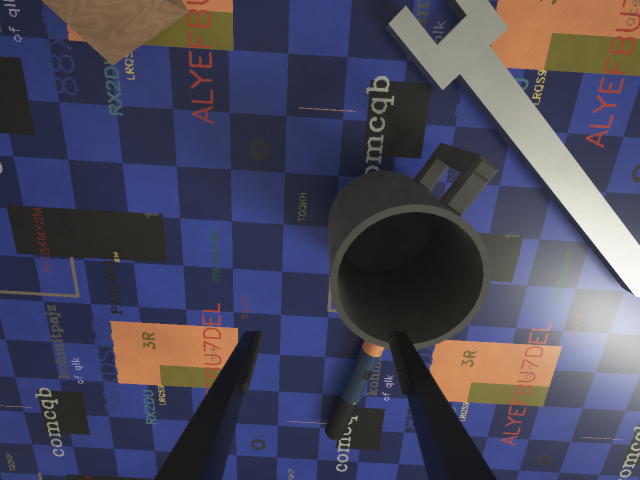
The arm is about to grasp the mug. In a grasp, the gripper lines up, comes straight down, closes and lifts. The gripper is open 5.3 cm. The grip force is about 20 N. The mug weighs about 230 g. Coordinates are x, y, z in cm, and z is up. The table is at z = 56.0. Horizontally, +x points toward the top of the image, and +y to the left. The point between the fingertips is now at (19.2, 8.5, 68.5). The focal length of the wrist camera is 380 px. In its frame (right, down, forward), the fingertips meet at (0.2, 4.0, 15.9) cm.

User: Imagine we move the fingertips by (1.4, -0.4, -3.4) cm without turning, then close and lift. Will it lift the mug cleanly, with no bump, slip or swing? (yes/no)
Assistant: yes
